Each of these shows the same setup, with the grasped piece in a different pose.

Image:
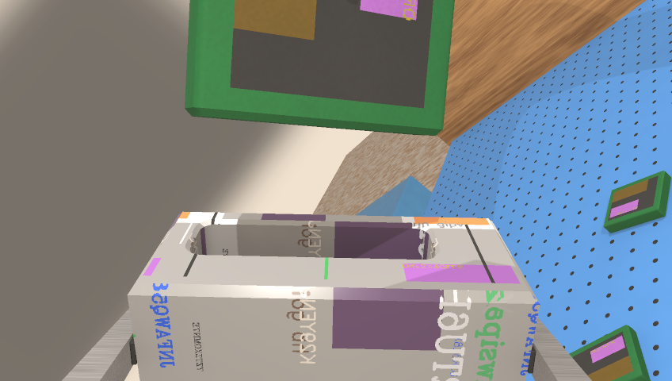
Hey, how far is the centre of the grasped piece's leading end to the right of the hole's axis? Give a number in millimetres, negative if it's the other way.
1.2

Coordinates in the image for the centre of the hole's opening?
x=313, y=237

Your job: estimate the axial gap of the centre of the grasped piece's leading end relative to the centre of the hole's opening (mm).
28.3

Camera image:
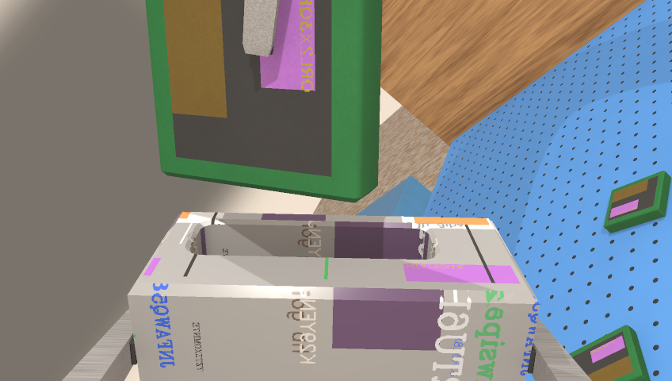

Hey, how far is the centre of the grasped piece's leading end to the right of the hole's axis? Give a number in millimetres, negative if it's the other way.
-10.6

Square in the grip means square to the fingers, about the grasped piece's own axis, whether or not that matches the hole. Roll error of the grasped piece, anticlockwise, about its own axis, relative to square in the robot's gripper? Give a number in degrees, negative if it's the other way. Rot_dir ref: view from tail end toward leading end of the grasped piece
-25

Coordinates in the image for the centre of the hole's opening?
x=313, y=237

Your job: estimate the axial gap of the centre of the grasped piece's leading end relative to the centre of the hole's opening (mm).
12.7

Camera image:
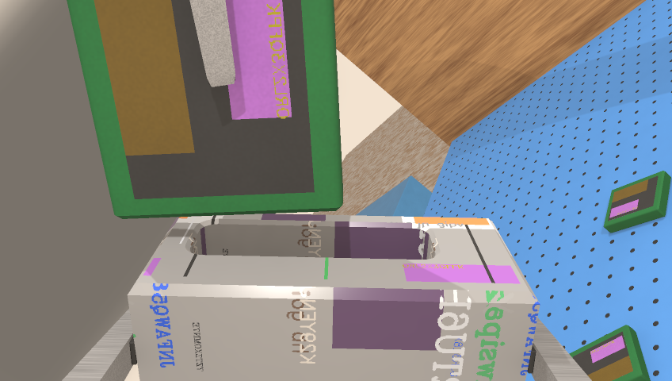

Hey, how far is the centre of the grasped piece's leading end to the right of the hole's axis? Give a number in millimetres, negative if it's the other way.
-17.8

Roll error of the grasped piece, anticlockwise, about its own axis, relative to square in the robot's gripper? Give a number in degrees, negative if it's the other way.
-15

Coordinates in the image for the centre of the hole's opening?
x=313, y=237

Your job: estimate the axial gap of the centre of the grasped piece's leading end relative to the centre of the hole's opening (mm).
6.8

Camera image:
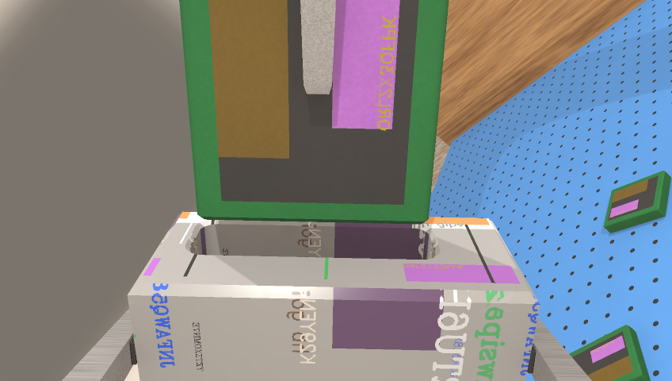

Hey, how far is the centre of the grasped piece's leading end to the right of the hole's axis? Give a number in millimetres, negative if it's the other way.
0.0

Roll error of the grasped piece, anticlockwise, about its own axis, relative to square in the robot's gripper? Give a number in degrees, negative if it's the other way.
0

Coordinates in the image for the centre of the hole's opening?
x=313, y=237

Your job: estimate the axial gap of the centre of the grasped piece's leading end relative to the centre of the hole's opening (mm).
6.1

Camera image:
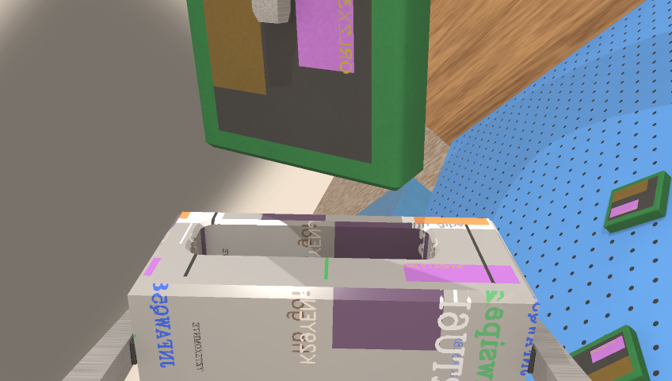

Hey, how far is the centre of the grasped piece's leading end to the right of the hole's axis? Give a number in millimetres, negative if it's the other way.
-1.5

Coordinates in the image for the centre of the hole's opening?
x=313, y=237

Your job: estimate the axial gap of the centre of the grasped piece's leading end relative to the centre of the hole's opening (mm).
18.8

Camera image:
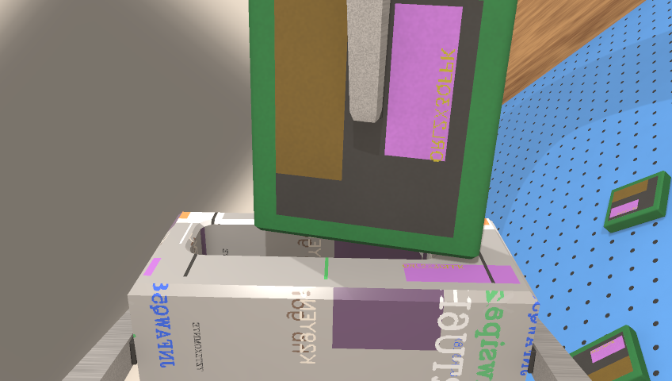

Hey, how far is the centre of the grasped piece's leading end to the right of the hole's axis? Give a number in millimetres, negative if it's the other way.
11.5

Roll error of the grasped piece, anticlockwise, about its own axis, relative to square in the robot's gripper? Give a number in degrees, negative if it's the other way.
7

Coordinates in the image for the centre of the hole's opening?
x=313, y=237

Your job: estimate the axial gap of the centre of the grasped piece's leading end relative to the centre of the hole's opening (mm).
1.2

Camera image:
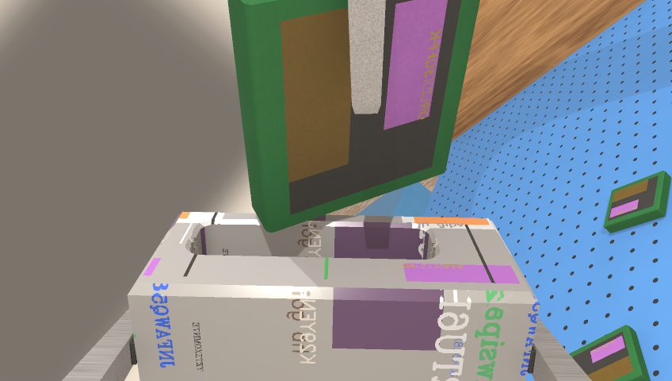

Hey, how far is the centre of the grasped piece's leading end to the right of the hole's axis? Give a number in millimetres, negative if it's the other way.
8.8

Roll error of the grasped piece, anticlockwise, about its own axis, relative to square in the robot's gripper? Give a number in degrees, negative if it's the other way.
28

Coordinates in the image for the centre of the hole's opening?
x=313, y=237

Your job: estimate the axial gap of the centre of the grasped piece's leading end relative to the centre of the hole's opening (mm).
5.1

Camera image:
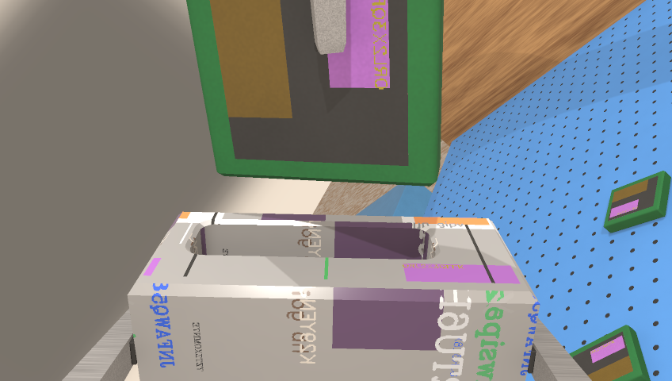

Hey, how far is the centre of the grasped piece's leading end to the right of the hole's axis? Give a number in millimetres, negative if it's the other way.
2.8

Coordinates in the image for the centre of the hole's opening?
x=313, y=237

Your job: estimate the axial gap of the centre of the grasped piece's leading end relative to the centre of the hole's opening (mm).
13.8
